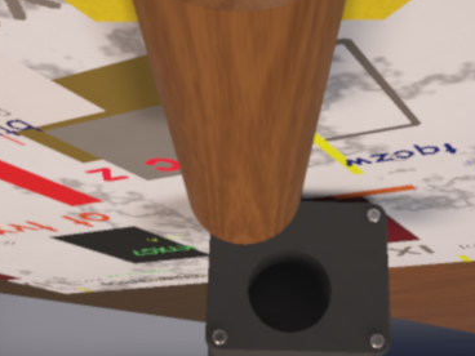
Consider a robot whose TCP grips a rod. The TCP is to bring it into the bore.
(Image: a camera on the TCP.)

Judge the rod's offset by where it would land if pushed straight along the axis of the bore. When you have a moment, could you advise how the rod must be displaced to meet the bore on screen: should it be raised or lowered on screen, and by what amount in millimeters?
Lowered, 12.9 mm

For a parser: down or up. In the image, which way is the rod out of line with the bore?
up

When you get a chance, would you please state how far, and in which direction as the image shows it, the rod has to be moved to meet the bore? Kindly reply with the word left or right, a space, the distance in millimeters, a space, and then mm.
right 17.1 mm

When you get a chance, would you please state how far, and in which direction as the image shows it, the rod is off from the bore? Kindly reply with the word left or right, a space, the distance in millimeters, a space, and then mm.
left 17.1 mm
